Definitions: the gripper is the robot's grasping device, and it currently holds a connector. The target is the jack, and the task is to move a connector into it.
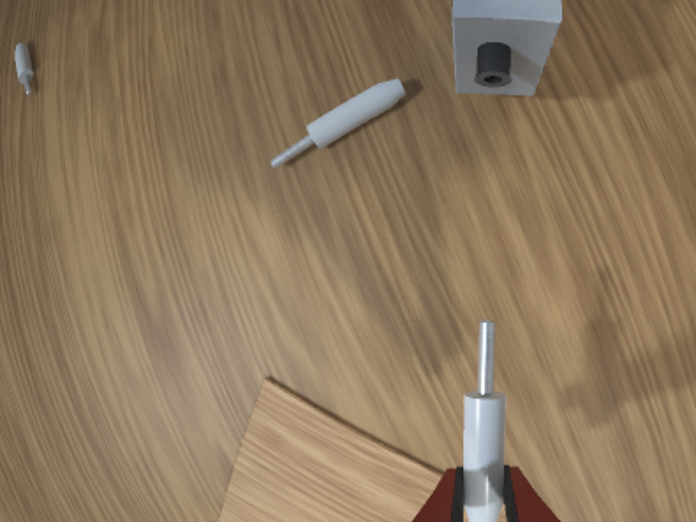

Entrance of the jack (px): (493, 79)
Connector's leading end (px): (487, 319)
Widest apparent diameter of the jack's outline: 18 px
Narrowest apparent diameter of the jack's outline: 8 px
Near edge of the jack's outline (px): (493, 75)
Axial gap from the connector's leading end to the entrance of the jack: 60.4 mm
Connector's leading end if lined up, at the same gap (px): (488, 319)
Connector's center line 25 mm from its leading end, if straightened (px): (488, 421)
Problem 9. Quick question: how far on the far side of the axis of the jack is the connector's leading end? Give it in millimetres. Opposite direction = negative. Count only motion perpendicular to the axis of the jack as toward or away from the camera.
-1.2
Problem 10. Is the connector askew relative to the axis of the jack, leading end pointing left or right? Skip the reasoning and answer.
Right
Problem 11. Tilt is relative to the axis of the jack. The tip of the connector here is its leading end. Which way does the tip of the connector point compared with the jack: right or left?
Right
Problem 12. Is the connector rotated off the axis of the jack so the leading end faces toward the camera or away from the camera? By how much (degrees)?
2° away
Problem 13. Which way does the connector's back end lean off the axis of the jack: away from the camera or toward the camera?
Toward
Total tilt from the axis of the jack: 3°
